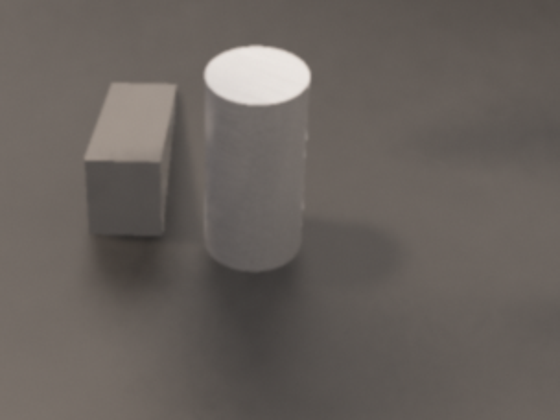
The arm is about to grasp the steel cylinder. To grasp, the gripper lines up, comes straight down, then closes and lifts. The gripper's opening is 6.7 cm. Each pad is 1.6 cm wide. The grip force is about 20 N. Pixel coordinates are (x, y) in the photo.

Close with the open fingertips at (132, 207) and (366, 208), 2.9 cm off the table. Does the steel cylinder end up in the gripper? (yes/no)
no
